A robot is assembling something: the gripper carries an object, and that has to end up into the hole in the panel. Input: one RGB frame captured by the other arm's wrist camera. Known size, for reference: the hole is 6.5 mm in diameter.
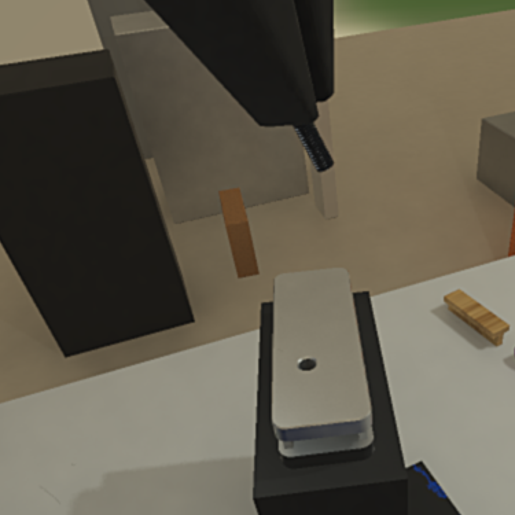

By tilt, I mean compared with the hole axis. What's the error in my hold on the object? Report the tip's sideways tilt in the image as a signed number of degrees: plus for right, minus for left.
21°
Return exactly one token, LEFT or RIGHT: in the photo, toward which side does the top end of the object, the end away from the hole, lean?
LEFT
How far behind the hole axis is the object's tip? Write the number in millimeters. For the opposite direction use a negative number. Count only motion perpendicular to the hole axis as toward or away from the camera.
-13.5
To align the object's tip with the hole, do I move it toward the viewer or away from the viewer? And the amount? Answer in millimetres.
away, 13.5 mm
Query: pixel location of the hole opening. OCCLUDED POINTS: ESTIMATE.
(307, 363)
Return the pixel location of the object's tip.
(325, 167)
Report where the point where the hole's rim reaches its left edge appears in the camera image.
(298, 364)
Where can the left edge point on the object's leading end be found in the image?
(317, 171)
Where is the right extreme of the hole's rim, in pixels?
(316, 362)
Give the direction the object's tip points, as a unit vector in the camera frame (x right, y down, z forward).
[0.42, 0.67, 0.61]
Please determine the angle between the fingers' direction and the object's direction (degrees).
13°
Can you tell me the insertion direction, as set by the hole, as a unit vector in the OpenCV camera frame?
[0.05, 0.75, 0.66]
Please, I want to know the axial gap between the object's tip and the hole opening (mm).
78.0 mm
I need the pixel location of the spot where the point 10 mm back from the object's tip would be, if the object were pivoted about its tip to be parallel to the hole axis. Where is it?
(321, 126)
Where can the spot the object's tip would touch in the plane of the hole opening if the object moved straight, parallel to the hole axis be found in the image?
(347, 385)
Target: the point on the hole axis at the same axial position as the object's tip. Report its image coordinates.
(272, 151)
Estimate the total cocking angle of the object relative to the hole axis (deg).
22°
